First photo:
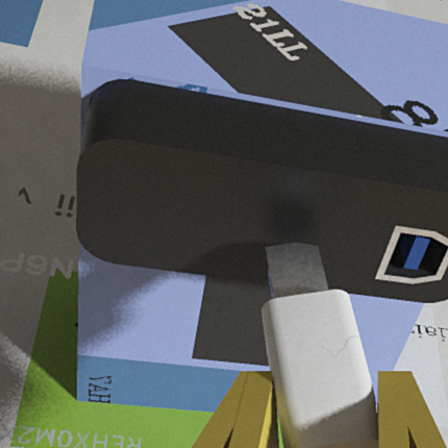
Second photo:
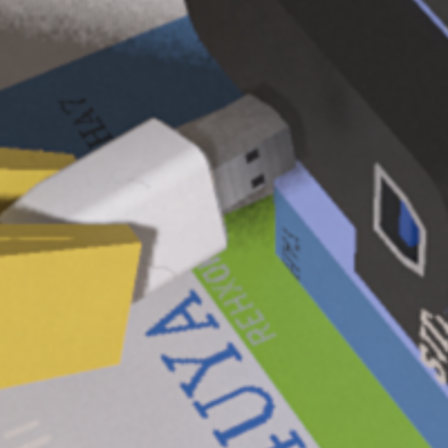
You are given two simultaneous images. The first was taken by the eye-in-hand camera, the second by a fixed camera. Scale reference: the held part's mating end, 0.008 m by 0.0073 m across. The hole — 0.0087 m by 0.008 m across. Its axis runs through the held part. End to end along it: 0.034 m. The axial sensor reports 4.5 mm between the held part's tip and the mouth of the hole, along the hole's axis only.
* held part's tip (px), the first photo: [292, 262]
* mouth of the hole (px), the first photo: [417, 257]
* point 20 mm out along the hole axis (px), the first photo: [435, 360]
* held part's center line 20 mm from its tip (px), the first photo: [317, 374]
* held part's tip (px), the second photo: [275, 133]
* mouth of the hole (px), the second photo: [399, 224]
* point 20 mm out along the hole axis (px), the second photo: [245, 297]
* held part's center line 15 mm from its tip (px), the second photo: [170, 194]
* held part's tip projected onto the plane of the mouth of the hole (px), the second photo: [309, 118]
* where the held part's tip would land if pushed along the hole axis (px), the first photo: [291, 240]
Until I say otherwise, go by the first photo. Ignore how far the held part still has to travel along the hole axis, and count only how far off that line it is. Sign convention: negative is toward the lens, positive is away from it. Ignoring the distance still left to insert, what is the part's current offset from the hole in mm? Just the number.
-6.4
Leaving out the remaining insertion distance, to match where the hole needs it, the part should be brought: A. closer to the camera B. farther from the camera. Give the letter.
B
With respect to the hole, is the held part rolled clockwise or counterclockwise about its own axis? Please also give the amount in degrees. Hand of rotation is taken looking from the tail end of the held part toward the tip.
counterclockwise, 15°
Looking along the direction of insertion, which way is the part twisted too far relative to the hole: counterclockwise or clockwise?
counterclockwise
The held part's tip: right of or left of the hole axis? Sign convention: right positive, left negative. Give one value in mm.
-18.1
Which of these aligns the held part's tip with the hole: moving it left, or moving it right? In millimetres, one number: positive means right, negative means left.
18.1
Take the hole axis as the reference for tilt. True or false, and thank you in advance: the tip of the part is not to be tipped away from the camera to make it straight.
False
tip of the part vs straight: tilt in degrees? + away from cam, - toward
-2°
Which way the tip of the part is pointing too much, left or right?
It points too much to the left.
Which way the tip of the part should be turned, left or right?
It should be turned to the right.
